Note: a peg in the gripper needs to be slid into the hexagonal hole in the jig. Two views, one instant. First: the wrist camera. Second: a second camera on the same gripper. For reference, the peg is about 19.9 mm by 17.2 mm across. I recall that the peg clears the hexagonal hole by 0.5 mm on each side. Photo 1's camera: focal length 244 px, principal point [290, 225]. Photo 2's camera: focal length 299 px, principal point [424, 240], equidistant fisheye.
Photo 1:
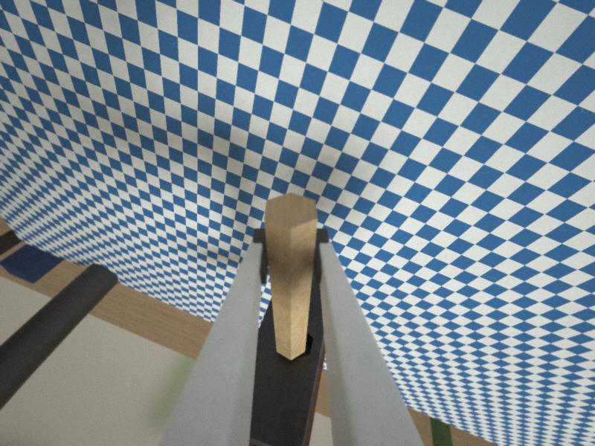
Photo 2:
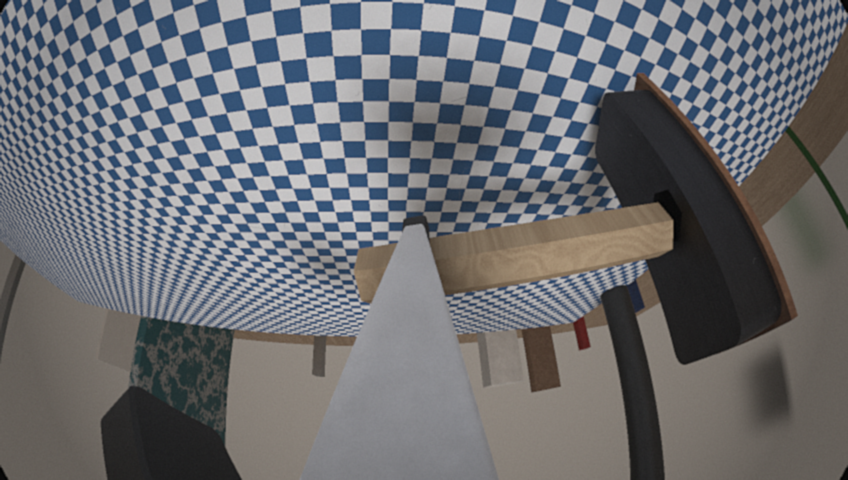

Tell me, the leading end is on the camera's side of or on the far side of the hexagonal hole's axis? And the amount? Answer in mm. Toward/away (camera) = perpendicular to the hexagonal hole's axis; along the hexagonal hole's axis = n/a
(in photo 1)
Camera's side, 1.1 mm
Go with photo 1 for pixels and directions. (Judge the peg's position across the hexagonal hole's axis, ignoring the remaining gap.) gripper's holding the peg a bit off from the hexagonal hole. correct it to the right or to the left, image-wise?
to the right
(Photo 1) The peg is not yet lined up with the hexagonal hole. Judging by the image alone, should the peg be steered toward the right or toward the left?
Toward the right
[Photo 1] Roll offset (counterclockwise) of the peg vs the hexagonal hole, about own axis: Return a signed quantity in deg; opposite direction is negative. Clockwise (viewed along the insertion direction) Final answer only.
16
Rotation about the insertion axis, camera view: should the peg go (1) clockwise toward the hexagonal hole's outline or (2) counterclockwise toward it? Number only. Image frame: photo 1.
1
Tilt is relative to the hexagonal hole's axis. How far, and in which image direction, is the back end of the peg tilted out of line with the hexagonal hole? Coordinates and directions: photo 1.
4° to the right
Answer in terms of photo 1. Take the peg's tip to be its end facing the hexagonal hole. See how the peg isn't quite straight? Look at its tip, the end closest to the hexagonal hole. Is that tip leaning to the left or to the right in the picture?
Left
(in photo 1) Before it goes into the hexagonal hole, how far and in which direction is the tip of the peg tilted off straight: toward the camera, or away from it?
2° away from the camera
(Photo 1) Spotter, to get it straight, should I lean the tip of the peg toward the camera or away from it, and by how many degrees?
Toward the camera, 2°
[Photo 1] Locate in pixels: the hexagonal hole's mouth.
[297, 342]
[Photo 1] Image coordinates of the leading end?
[290, 343]
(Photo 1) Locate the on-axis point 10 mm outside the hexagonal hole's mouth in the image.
[296, 335]
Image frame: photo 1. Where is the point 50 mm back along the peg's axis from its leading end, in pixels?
[290, 299]
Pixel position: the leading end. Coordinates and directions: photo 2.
[658, 230]
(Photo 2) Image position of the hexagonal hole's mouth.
[666, 216]
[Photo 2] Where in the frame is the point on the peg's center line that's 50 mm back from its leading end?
[534, 252]
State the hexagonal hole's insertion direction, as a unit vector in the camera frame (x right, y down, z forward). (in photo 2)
[0.96, -0.19, -0.20]
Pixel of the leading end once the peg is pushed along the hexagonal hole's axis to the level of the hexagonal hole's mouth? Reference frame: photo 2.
[665, 228]
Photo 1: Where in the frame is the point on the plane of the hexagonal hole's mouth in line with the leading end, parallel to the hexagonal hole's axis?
[291, 345]
